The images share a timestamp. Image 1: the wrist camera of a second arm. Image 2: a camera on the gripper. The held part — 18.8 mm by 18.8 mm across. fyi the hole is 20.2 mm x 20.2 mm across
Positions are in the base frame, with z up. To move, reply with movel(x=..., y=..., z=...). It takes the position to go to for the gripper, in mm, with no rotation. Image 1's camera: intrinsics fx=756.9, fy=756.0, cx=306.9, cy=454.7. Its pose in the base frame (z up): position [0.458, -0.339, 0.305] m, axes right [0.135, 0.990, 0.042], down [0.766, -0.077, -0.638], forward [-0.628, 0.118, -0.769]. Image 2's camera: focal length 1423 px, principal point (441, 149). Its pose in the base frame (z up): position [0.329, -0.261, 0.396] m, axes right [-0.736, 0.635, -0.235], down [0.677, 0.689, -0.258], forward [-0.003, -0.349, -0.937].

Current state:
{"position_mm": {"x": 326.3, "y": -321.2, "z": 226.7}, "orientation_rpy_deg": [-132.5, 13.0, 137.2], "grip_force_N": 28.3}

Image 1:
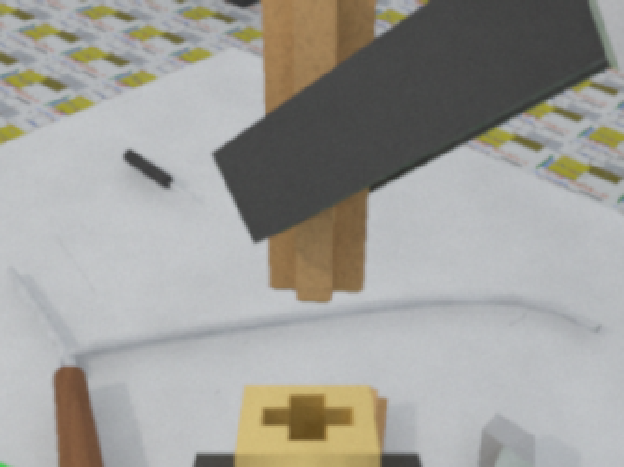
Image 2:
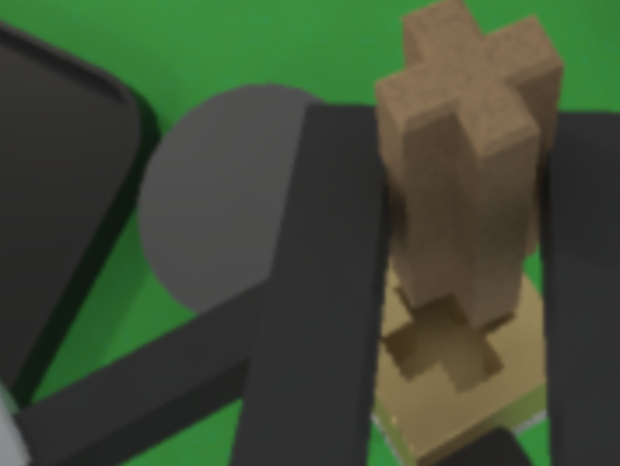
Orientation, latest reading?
[-132.5, 13.0, 137.2]
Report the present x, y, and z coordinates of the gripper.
{"x": 326.3, "y": -321.2, "z": 226.7}
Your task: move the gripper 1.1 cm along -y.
movel(x=326.3, y=-332.2, z=226.7)
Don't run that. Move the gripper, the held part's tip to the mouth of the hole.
movel(x=335.9, y=-323.4, z=198.9)
